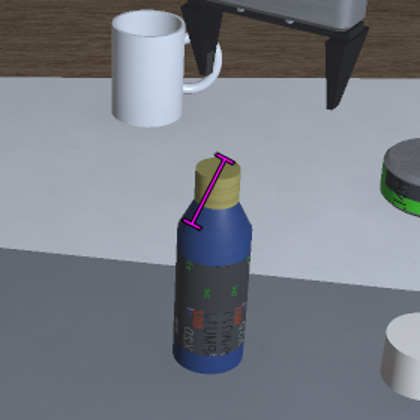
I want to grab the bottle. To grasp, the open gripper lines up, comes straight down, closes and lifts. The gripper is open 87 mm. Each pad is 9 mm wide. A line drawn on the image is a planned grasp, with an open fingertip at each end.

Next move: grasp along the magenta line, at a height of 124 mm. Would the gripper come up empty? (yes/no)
no
